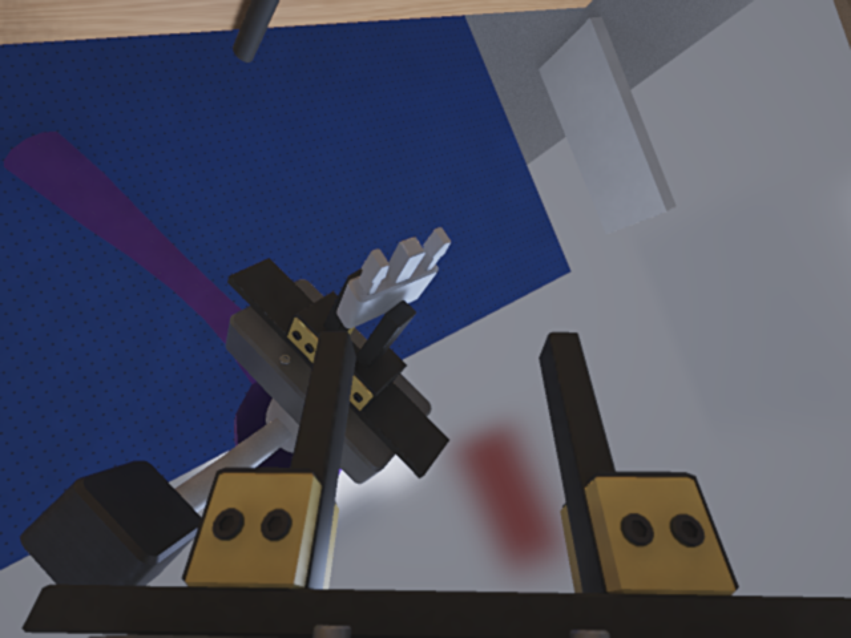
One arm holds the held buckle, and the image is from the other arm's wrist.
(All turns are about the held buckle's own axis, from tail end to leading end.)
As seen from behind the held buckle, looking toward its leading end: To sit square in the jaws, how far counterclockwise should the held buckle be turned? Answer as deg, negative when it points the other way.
-14.1
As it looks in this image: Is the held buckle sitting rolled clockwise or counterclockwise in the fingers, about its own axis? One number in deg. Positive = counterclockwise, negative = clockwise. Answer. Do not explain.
-14.1
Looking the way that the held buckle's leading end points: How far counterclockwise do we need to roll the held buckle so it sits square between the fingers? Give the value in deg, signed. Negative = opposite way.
-14.1
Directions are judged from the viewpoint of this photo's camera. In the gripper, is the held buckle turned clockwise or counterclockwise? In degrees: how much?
Clockwise, 14.1°
